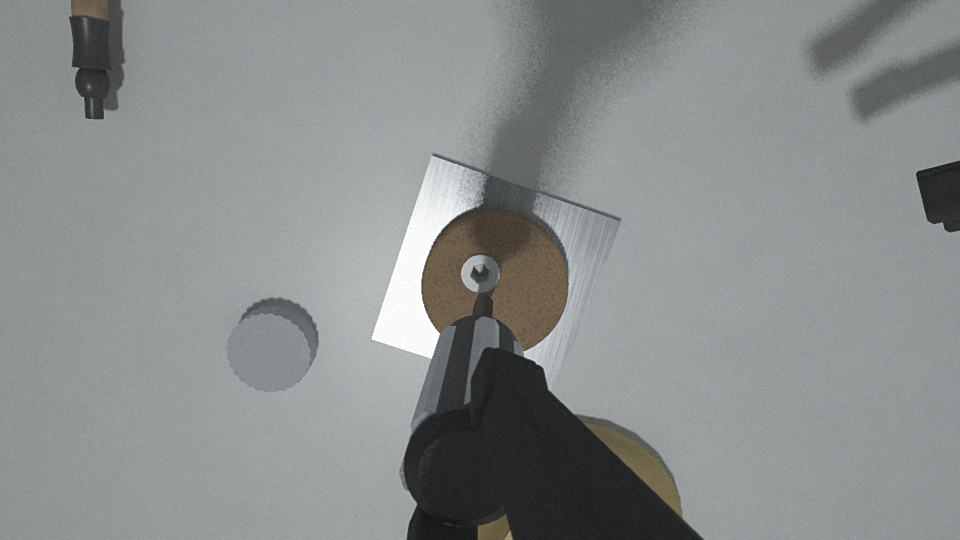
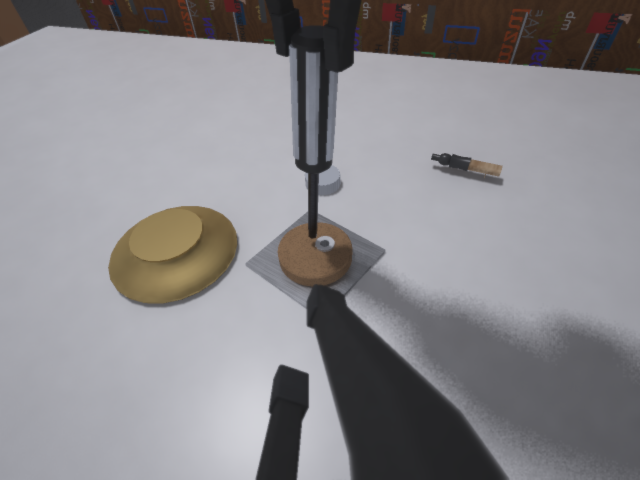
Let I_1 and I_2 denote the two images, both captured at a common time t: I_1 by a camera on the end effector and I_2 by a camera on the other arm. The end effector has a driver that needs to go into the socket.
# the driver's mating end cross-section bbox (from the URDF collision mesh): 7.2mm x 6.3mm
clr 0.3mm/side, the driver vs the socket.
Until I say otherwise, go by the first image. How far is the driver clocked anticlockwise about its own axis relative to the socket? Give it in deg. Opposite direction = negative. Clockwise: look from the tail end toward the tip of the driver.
-2
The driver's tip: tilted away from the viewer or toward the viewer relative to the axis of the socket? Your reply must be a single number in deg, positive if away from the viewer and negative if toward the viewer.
4
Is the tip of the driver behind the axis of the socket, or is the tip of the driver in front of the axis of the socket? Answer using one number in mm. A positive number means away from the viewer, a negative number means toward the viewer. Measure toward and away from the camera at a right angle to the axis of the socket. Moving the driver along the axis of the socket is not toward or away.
9
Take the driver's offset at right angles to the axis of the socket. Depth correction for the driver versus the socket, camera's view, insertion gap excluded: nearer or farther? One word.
nearer
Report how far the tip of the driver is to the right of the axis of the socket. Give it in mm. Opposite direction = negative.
1
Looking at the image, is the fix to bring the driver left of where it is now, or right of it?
The fix is to bring it left.
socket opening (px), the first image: [480, 273]
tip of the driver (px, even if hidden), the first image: [483, 301]
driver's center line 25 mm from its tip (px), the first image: [482, 317]
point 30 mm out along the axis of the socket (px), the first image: [480, 295]
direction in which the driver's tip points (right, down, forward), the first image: [0.02, -0.18, 0.98]
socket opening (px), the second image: [324, 243]
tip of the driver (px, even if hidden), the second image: [312, 235]
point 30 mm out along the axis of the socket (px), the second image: [323, 215]
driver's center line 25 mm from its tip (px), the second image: [313, 212]
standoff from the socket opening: 6 mm
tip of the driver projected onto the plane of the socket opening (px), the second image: [313, 241]
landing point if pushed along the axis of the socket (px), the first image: [483, 297]
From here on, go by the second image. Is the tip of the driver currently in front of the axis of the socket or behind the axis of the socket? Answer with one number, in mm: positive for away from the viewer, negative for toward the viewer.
3
